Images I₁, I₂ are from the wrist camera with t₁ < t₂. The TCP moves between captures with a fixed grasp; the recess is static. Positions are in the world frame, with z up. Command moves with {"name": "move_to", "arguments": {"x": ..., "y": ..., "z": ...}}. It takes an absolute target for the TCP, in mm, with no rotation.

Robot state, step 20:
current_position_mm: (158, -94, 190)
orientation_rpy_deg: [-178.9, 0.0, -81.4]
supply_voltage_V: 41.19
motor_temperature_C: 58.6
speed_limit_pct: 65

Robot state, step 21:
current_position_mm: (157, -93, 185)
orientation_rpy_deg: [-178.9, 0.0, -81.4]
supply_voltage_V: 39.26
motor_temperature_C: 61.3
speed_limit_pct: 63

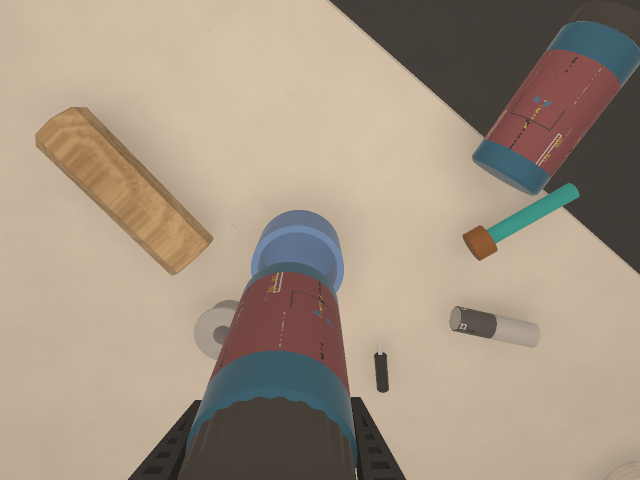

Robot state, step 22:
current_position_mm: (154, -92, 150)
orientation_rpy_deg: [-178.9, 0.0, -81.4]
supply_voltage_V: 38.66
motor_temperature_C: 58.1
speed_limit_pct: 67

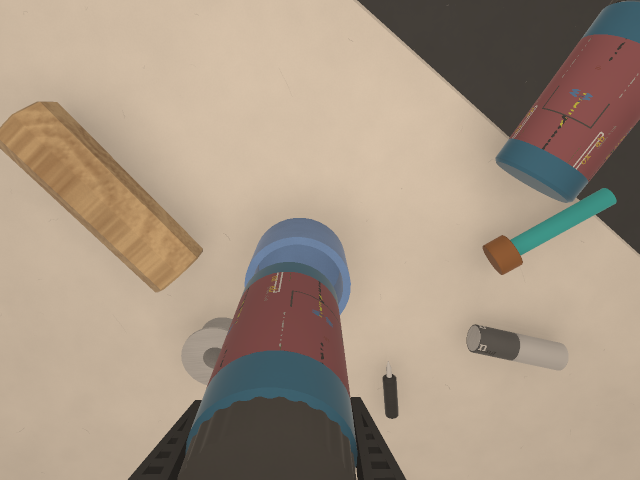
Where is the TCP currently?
(154, -92, 150)
